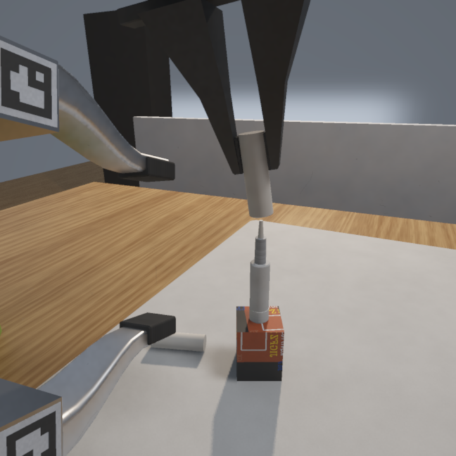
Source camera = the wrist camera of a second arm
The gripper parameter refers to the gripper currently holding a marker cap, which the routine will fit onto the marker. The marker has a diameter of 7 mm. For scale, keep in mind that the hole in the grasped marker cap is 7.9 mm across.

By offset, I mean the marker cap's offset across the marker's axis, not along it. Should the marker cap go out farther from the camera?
Yes

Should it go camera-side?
No.

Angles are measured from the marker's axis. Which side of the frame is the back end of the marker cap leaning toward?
Left

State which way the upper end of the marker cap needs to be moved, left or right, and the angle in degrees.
Right, 8 degrees

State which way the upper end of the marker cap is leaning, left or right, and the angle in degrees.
Left, 8 degrees
